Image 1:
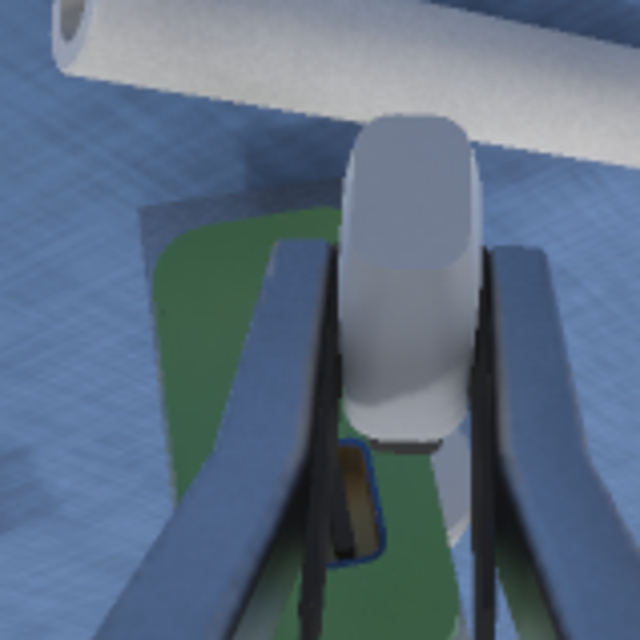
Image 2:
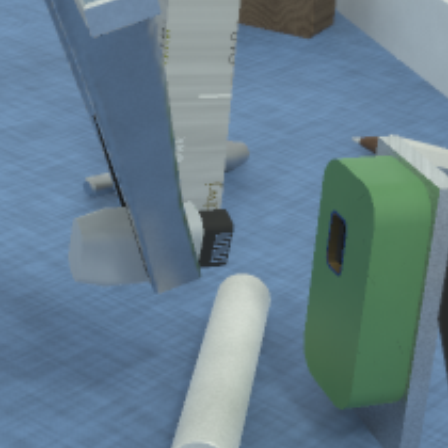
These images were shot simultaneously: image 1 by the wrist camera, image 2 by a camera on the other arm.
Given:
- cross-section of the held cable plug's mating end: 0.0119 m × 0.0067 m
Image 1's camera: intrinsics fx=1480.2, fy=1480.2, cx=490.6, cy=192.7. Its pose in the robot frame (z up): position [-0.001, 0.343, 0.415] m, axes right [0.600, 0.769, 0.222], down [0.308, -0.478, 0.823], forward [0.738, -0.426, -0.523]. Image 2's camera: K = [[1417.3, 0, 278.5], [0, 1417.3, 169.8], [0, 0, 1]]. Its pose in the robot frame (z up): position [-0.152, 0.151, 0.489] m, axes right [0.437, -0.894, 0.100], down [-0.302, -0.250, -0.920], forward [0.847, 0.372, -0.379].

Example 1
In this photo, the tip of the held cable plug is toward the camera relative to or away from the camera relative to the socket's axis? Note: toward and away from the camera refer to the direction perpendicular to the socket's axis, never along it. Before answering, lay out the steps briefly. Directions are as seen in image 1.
Image 1: leading end at [406, 393], socket at [338, 502]
Image 2: leading end at [225, 237], socket at [336, 243]
Let g be the gap along the axis, d the offset away from image 1's camera, and s the offset to the right in image 1
s ≈ 6.7 mm
In image 1 it looks 9.1 mm out along the axis: 0.37 g + 0.93 d - 0.05 s = 9.1
In image 2 it looks 23.8 mm out along the axis: 0.91 g + 0.25 d + 0.33 s = 23.8
Solving: g = 23.5 mm, d = 0.8 mm
So: Away

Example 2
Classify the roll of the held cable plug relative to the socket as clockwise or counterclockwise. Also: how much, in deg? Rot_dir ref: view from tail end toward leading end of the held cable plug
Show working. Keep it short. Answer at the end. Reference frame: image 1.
Across its leading end, its midline runs from [369, 392] to [444, 394]
Matched to the socket, that would run from [370, 400] to [443, 386]
So it's rolled about 13° clockwise
So: Clockwise, 13°

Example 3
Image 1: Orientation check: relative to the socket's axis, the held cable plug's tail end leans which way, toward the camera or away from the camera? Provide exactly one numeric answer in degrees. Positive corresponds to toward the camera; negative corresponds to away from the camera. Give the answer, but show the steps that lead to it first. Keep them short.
If it were straight, the held cable plug would be seen about 26° from end-on
It's seen about 26° from end-on
Its tail end leans 26 - 26 = 0°
So: 0
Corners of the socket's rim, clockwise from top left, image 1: [294, 453], [361, 441], [383, 552], [313, 566]
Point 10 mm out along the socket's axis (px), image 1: [335, 463]
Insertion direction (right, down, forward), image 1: [-0.06, 0.55, 0.83]
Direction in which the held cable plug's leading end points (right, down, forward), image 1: [-0.06, 0.55, 0.83]
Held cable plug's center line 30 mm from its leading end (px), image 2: [90, 249]
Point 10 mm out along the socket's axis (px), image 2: [294, 246]
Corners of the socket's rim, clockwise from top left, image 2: [332, 210], [346, 224], [339, 275], [326, 261]
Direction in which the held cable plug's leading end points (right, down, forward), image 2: [0.92, -0.06, 0.39]
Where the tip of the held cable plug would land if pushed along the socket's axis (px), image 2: [324, 229]
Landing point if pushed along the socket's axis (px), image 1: [403, 492]

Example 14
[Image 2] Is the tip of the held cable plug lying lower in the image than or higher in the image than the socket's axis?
Higher

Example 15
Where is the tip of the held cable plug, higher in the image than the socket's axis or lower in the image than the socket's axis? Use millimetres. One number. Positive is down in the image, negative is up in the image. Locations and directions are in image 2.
-3.3
